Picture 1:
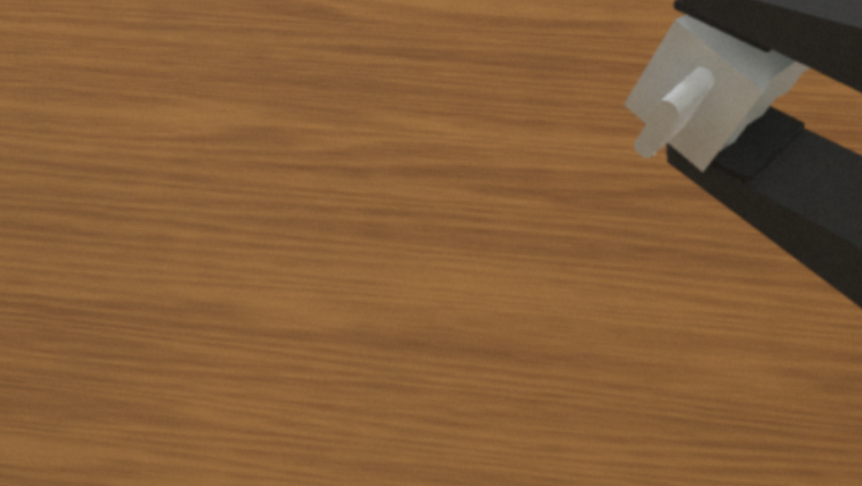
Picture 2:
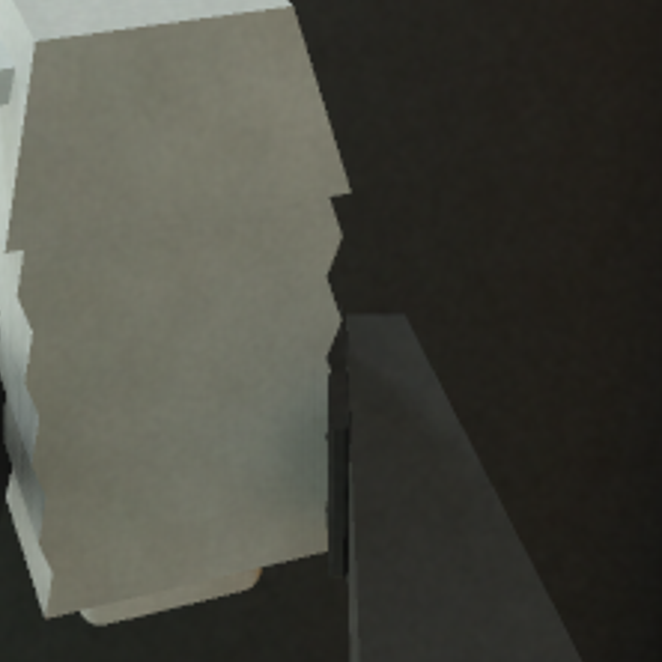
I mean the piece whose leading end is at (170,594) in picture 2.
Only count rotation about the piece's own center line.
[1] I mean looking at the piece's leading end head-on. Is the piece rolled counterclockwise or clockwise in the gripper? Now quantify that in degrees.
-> Clockwise, 20°
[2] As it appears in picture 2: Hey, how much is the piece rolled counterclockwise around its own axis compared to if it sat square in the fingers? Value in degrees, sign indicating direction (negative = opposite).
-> +20
